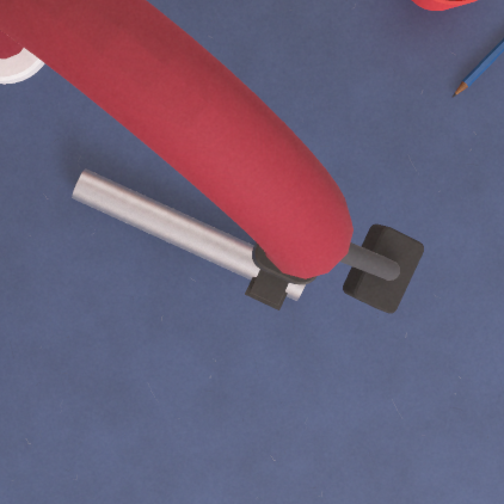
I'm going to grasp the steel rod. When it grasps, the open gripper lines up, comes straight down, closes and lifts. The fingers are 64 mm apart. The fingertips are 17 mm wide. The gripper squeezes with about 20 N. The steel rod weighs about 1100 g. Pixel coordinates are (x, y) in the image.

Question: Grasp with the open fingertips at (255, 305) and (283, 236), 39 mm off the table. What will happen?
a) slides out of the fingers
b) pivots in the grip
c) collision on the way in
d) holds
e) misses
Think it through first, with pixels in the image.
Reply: Way in: clear.
Between the pads: nothing. They close 9 mm short of it.
Answer: e
